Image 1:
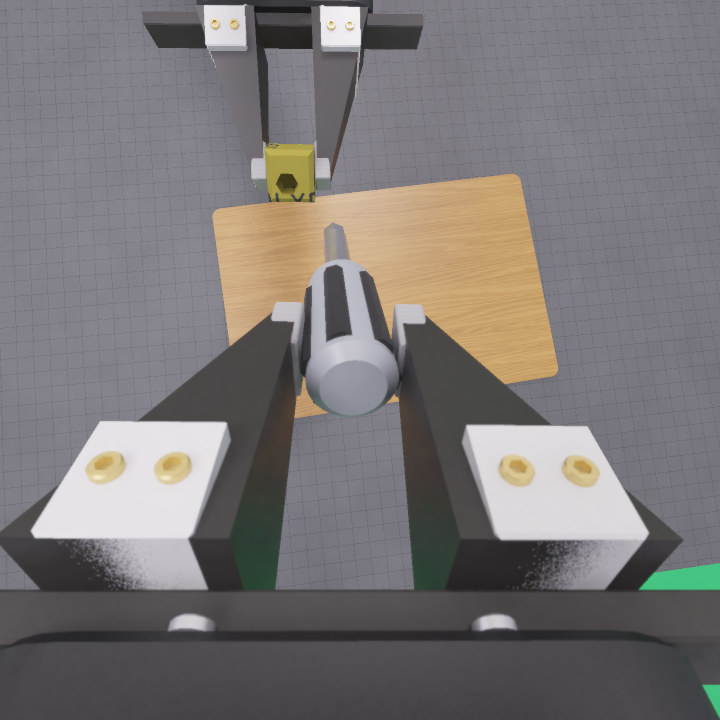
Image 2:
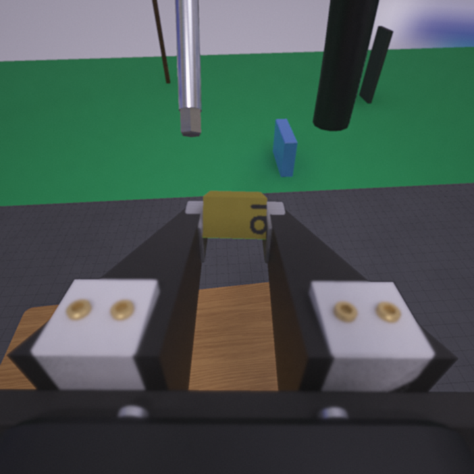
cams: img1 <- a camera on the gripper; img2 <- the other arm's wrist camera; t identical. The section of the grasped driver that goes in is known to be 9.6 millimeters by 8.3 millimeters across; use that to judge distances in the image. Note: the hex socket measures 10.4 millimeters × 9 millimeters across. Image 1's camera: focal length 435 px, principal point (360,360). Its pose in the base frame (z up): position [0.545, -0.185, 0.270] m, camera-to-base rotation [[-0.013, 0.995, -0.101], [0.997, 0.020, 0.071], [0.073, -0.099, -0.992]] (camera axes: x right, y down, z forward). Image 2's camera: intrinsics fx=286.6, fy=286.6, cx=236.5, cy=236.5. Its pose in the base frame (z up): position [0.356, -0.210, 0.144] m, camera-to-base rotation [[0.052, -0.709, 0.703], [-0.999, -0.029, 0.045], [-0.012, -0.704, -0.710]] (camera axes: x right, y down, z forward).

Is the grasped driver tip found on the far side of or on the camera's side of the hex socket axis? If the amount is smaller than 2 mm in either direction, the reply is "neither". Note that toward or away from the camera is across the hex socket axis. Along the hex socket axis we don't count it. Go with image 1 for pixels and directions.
Far side

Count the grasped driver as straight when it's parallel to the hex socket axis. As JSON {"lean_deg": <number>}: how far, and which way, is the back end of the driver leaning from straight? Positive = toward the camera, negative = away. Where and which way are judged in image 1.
{"lean_deg": 3}

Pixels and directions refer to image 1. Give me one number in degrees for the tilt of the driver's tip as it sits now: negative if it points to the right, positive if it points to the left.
+2°

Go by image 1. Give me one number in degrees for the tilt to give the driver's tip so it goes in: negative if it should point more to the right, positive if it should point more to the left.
-2°

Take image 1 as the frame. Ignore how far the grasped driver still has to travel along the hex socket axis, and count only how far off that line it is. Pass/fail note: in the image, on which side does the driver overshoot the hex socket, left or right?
Right

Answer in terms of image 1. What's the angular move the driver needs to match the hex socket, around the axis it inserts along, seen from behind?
21 degrees counterclockwise

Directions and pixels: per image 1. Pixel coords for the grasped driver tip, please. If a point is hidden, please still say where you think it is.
(334,233)

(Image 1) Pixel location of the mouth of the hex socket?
(287,184)

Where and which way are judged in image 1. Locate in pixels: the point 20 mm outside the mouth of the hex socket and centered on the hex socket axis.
(282,196)

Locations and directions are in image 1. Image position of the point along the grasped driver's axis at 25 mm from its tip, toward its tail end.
(336,251)

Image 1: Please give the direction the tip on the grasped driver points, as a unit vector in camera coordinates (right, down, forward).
[-0.09, -0.54, 0.84]

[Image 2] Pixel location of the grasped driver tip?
(191,135)

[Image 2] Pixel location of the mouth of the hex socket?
(239,194)

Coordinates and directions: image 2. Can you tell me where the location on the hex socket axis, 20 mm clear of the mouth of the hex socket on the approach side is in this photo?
(241,141)

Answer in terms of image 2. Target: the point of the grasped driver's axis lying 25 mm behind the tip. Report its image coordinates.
(189,72)

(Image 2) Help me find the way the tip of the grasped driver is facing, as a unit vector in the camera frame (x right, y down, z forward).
[0.01, 0.99, 0.12]

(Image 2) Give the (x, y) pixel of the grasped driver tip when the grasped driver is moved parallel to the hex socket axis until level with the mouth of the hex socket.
(190,195)

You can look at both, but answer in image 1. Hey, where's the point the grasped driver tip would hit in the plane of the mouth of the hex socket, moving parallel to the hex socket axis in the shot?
(334,214)

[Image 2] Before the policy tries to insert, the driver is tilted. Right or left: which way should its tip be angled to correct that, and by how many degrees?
Left, 2 degrees
